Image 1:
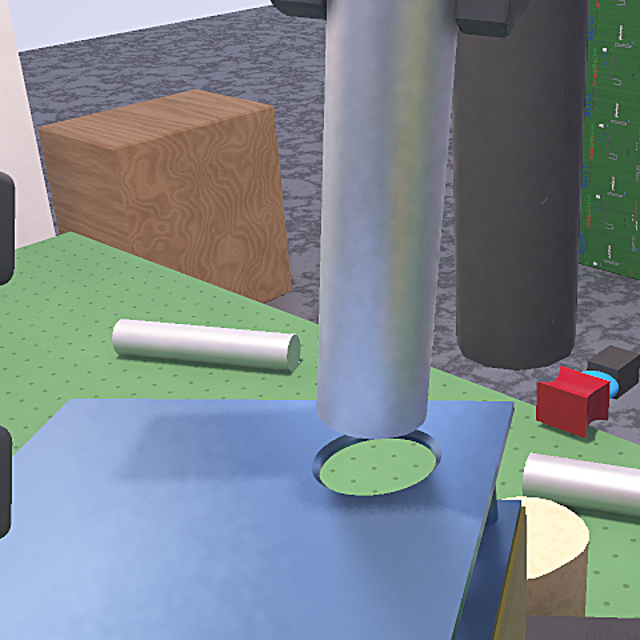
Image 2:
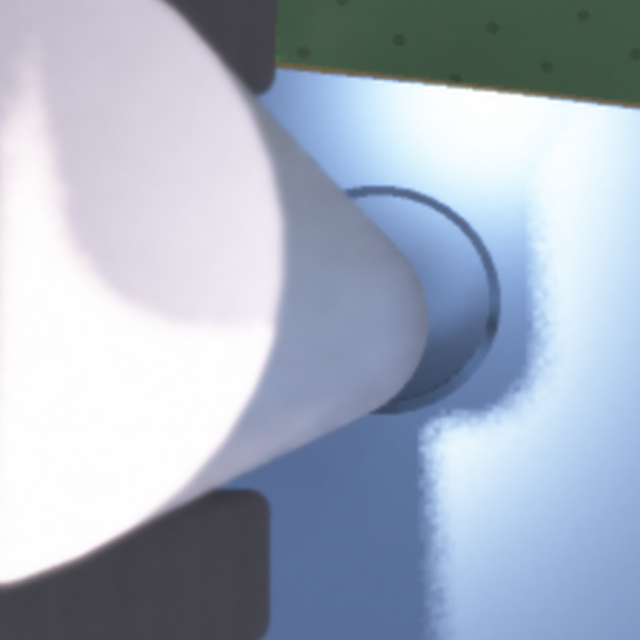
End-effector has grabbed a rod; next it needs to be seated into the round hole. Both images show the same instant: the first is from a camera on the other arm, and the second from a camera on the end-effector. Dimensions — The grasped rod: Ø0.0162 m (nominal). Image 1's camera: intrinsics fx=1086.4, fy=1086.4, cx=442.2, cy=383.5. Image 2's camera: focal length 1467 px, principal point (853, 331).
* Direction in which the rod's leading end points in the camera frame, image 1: [-0.08, 0.88, 0.47]
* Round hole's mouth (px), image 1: (376, 458)
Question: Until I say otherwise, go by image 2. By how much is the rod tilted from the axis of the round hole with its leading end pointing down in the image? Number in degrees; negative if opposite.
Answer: +10
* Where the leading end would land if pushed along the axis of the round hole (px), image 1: (376, 444)
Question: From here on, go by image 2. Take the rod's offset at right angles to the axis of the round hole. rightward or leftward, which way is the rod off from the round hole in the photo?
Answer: leftward
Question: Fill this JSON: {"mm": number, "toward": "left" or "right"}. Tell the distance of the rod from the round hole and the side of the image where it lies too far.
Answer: {"mm": 4.2, "toward": "left"}
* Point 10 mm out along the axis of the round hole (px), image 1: (368, 398)
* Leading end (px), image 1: (371, 410)
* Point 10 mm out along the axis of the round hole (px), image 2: (373, 319)
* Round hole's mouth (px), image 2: (382, 301)
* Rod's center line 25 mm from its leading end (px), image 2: (274, 311)
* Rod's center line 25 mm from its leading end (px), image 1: (380, 251)
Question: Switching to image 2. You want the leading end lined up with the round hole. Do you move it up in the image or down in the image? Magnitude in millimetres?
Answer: 0.5 mm up
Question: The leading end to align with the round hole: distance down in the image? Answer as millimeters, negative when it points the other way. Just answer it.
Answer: -0.5
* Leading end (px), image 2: (321, 320)
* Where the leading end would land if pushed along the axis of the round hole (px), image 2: (328, 309)
